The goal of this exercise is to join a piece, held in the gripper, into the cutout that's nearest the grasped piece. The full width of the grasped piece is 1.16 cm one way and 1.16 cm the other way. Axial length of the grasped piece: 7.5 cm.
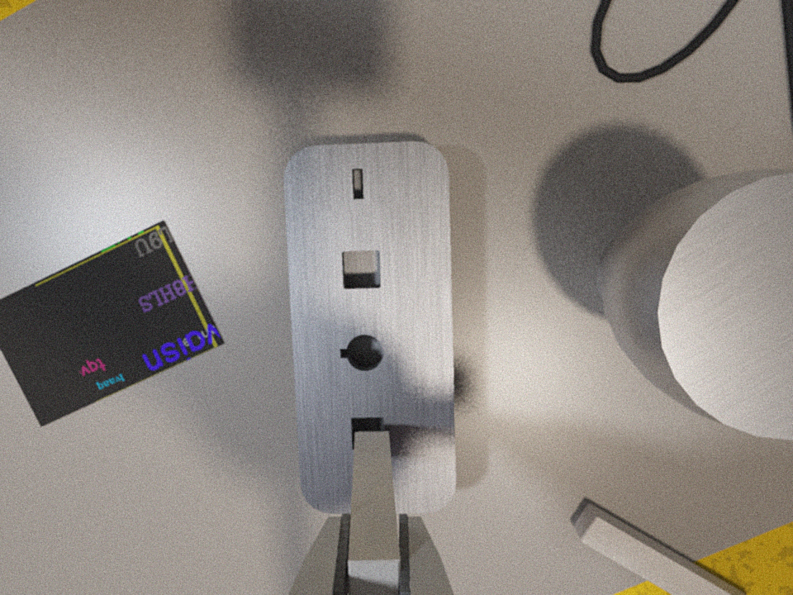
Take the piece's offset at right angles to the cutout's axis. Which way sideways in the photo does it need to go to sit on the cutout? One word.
left

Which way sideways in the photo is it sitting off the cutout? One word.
right

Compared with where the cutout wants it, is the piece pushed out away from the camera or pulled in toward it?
Pushed out

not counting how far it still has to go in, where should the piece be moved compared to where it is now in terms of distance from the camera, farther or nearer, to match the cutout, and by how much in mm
nearer, 1 mm

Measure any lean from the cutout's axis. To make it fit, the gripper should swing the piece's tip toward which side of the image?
Right

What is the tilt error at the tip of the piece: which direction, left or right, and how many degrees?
Left, 6°
